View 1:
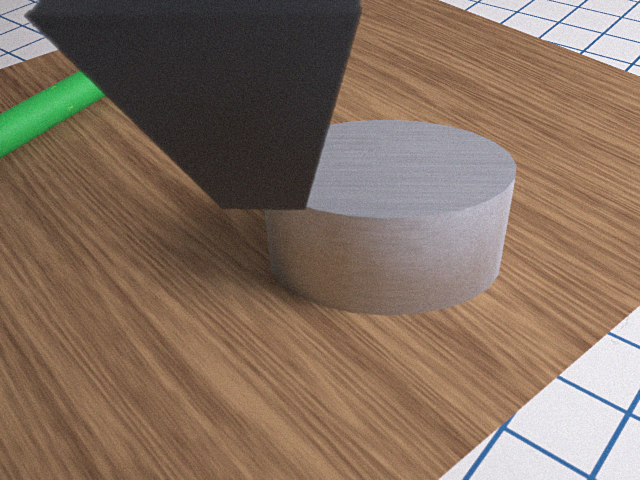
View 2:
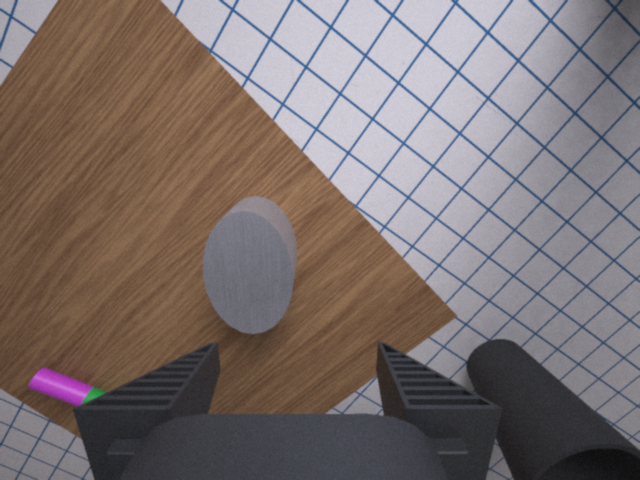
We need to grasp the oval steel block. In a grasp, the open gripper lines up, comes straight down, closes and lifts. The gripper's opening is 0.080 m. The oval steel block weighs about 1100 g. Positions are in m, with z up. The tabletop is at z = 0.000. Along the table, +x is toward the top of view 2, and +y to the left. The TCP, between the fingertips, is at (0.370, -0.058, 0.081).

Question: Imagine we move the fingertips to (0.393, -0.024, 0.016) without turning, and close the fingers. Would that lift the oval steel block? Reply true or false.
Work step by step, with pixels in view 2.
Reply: Open fingertips: (192, 262) and (311, 262)
Their height above the table: 0.016 m
Way in: clear.
The fingers overlap it by 0.025 m from their tips.
Width at the pads: 0.053 m
Once gripped, the pads press on it head-on.
Weight: about 1100 g
Center of mass: (254, 263), 0.002 m horizontally from the middle of where it's gripped
The pads can hold that.
Answer: true

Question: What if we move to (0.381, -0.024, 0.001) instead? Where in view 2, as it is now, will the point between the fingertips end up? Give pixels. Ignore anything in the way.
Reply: (257, 270)

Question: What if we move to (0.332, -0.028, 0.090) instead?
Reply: (242, 428)

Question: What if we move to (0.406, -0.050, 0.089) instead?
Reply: (279, 301)

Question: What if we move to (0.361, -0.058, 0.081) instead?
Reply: (298, 370)
